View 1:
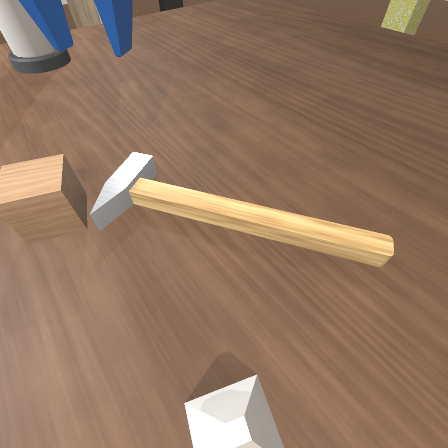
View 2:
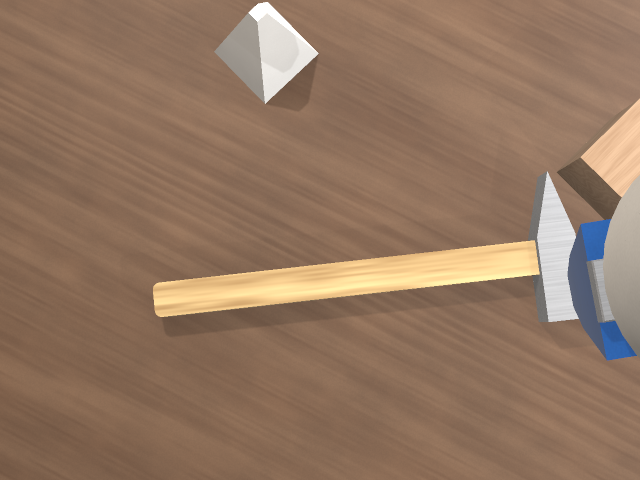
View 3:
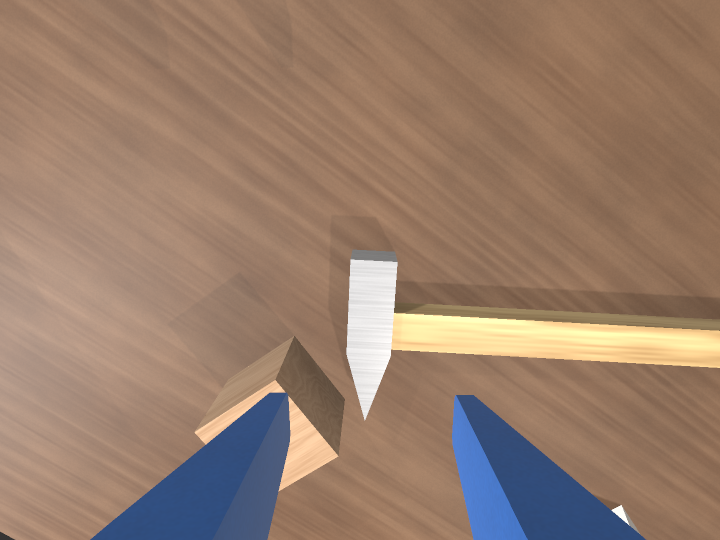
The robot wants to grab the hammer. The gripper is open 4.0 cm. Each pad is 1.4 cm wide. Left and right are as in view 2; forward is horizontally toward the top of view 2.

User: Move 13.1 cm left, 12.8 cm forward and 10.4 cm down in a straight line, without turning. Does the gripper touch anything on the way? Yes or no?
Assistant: Yes
